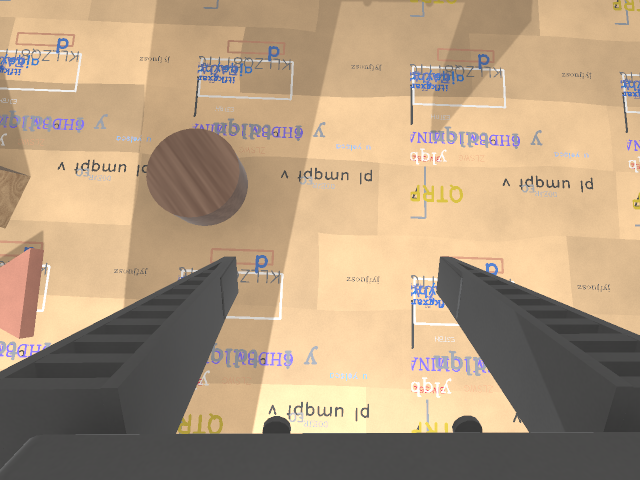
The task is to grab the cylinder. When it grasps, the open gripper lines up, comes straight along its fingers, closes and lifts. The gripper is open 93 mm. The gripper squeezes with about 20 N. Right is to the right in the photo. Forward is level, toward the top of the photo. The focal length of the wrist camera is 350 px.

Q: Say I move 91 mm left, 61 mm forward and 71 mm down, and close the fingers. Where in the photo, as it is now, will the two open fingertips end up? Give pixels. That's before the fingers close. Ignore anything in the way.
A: (130, 190) and (266, 190)

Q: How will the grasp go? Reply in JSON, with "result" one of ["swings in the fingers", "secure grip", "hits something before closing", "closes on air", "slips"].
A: {"result": "secure grip"}
